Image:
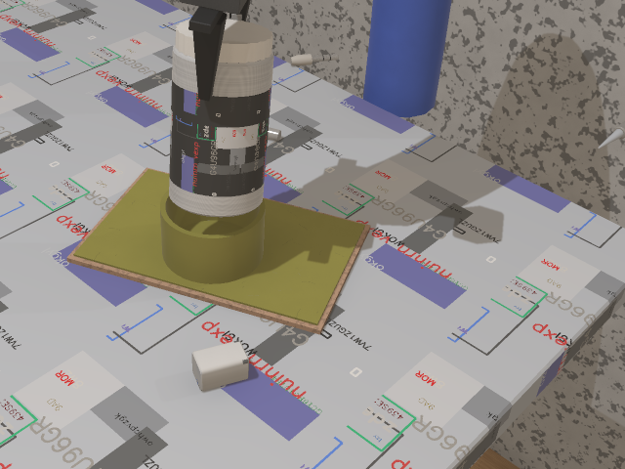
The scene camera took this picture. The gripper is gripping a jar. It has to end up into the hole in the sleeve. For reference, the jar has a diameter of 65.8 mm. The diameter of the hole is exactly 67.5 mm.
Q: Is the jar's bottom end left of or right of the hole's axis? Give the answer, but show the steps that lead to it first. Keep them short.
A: Leading end at (216, 197), hole at (212, 205)
Gap along the axis ≈ 11.8 mm
Pushed straight in, it lands at (216, 210)
Its miss has a component of 3.3 px right
Scale that way ≈ 1.41 px/mm
Offset = 3.3 / 1.41 = 2.3 mm
=> Right
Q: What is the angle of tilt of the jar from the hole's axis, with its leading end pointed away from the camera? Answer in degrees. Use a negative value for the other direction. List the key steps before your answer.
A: If it were straight, the jar would be seen about 53° from end-on
It's seen about 65° from end-on
Its tail end leans 65 - 53 = 12° farther from the camera, so its leading end points closer to the camera
=> -12
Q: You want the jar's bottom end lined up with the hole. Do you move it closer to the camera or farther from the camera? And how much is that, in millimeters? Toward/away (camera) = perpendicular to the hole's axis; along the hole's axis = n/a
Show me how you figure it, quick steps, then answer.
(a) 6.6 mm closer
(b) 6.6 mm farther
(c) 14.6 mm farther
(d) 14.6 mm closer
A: Leading end at (216, 197), hole at (212, 205)
Gap along the axis ≈ 11.8 mm
Pushed straight in, it lands at (216, 210)
Its miss has a component of 5.6 px closer to the camera
Scale that way ≈ 0.85 px/mm
Offset = 5.6 / 0.85 = 6.6 mm
=> b
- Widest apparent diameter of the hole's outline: 94 px
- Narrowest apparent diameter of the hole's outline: 56 px
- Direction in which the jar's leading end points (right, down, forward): [-0.10, 0.89, 0.45]
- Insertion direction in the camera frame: [-0.07, 0.78, 0.62]
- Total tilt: 12°
